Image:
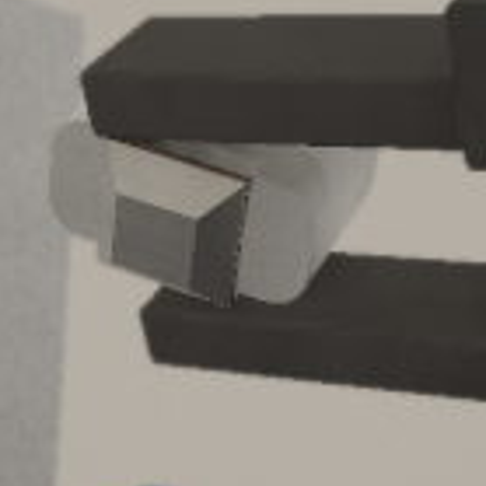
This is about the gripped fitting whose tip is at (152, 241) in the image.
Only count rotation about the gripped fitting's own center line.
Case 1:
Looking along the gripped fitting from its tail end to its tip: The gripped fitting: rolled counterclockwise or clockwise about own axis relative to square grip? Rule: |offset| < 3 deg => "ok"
Counterclockwise
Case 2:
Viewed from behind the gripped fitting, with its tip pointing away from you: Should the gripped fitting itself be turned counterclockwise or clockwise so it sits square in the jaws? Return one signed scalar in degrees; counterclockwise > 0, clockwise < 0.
-19
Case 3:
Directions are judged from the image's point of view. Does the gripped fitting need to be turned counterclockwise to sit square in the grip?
Yes
